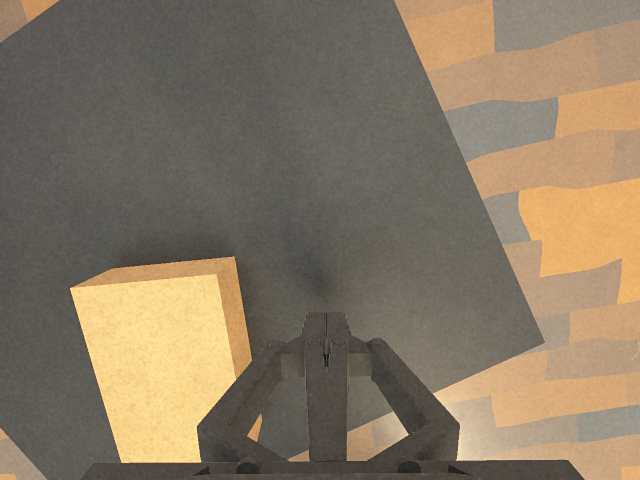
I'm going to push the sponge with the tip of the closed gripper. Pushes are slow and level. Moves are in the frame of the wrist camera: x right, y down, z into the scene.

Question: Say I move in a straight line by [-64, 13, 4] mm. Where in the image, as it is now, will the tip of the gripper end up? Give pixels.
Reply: [200, 344]

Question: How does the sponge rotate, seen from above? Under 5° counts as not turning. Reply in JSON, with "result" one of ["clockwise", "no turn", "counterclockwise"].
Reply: {"result": "counterclockwise"}
